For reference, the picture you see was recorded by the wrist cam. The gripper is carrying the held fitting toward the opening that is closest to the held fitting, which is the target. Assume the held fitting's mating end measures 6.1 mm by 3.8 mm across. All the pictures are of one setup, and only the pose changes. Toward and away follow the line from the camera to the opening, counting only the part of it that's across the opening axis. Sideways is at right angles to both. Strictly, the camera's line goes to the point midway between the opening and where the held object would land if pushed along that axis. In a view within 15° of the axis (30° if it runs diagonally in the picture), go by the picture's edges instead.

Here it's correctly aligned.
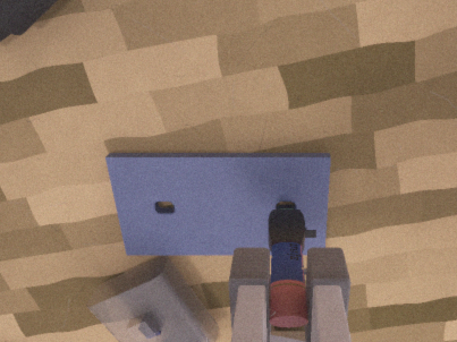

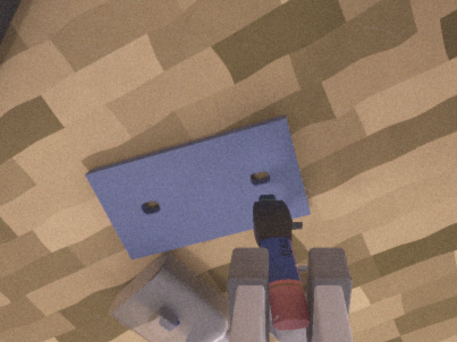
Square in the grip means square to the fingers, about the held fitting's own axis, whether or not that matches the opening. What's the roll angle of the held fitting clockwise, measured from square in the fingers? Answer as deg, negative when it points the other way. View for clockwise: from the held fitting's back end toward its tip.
0
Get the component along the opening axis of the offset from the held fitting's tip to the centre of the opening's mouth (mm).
12.5 mm

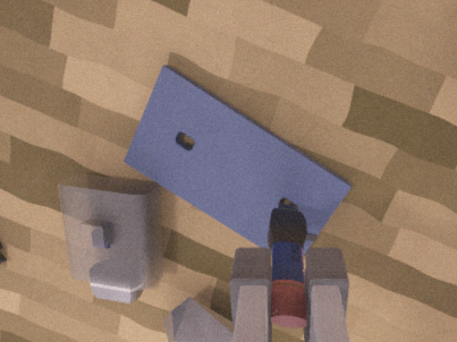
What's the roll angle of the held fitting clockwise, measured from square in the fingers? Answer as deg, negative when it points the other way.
9
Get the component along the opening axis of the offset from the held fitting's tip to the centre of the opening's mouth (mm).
3.3 mm

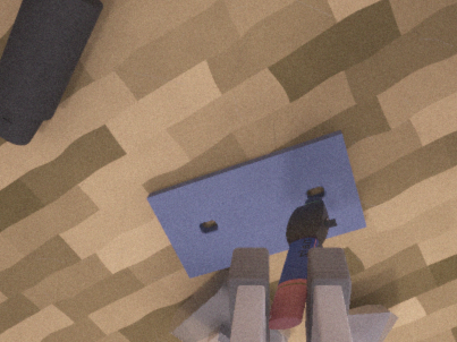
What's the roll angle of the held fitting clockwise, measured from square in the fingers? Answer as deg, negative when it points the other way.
-22
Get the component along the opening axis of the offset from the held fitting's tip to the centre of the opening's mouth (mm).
10.8 mm

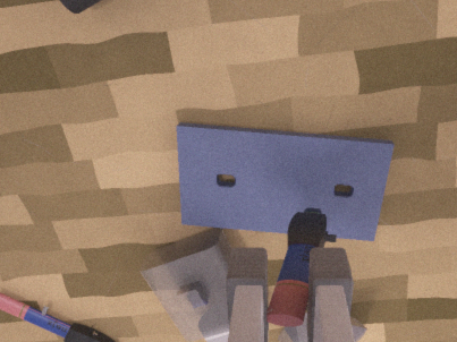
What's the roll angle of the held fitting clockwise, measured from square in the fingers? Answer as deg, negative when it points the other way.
0
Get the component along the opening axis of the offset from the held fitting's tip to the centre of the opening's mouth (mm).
9.6 mm

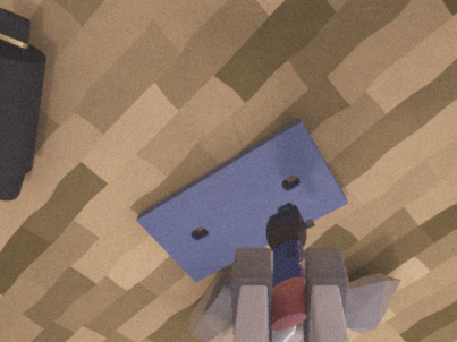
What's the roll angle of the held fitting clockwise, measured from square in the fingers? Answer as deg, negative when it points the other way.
-26
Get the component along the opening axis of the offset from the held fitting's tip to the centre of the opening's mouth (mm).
16.0 mm

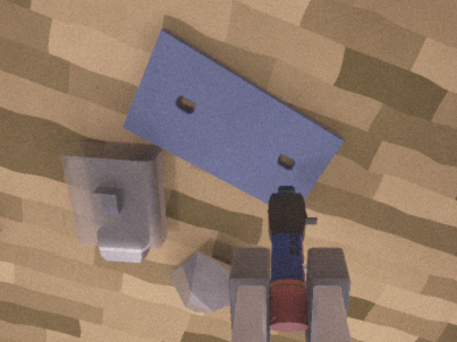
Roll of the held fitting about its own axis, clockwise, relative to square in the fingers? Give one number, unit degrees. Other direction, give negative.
0
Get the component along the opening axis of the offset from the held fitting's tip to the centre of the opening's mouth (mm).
27.3 mm

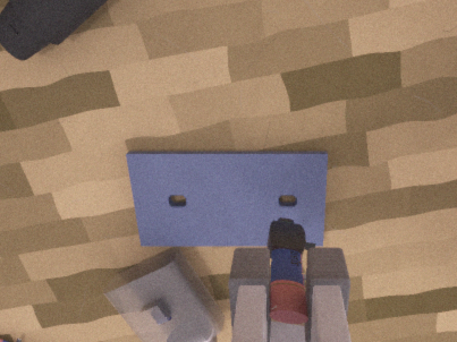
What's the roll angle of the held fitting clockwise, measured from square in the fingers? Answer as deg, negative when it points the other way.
9
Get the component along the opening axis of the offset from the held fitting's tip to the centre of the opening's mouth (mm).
17.2 mm
